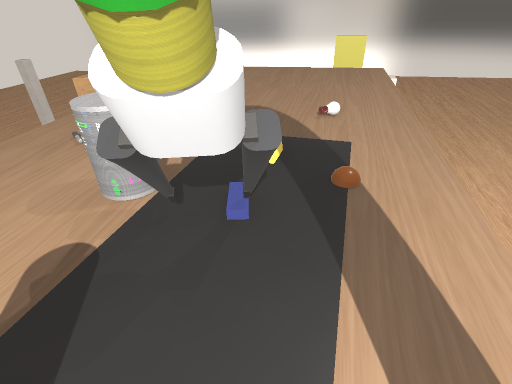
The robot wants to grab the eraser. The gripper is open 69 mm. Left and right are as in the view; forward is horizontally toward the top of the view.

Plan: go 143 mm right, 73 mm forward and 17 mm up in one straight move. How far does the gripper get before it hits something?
All the way
